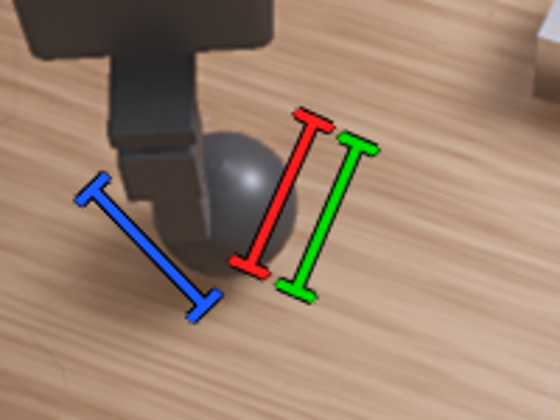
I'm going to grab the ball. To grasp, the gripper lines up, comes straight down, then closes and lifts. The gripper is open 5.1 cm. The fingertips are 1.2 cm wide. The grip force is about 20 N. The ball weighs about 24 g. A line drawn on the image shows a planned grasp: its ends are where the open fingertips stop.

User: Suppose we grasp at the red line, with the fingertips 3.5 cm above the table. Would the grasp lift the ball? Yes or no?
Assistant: No
